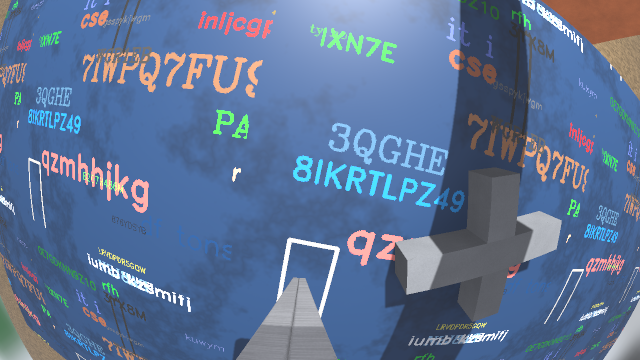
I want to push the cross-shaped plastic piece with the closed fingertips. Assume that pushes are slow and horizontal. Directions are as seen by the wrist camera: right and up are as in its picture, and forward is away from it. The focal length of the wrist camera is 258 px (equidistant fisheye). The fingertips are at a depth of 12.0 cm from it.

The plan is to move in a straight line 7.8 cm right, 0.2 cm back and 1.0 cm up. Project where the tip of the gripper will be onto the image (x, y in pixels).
(449, 263)

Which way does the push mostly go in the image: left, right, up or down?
right

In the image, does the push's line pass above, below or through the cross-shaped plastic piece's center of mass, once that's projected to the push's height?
Through it

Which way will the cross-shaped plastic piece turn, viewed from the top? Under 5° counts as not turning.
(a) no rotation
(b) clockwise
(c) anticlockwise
a
